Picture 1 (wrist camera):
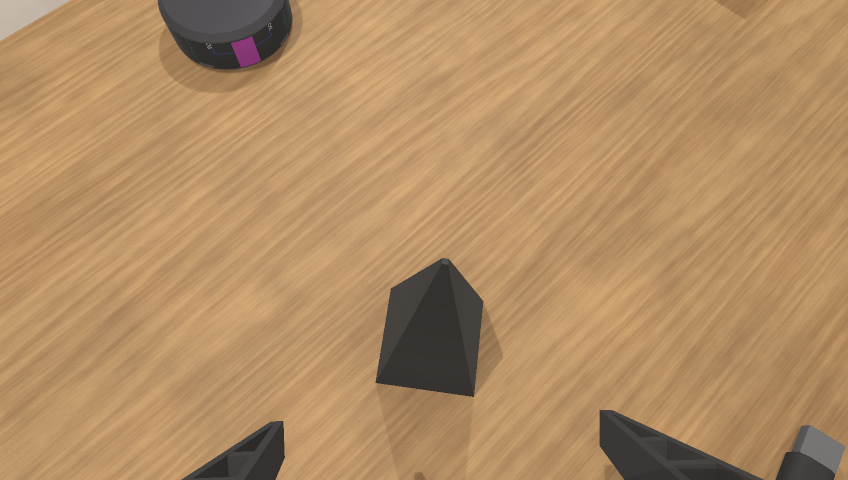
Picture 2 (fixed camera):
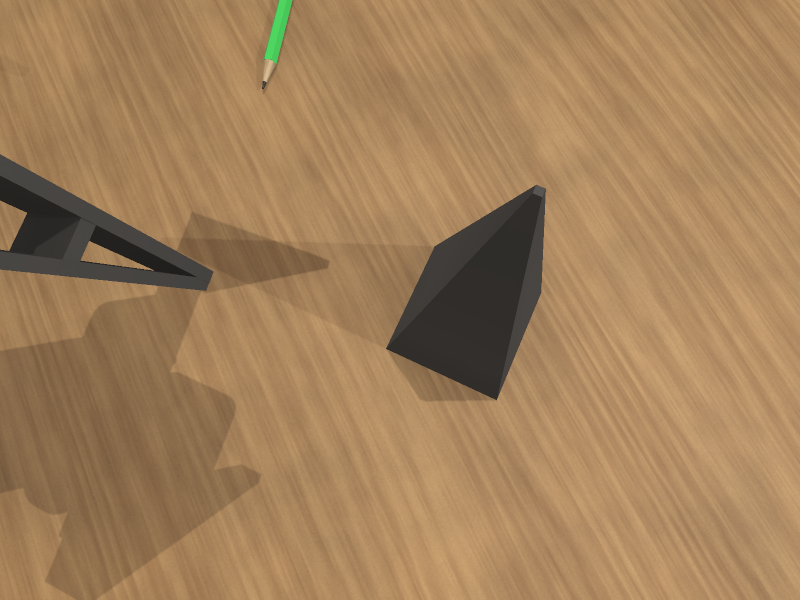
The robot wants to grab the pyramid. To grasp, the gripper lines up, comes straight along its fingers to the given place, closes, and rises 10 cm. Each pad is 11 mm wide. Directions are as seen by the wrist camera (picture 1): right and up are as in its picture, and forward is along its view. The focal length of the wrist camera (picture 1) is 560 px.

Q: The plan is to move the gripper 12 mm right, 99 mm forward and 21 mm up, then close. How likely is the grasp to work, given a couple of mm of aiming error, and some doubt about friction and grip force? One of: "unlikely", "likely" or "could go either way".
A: likely

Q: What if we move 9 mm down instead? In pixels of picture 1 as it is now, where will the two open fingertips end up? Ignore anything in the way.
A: [284, 472] and [599, 460]

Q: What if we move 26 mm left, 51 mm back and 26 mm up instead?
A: [82, 398] and [548, 383]
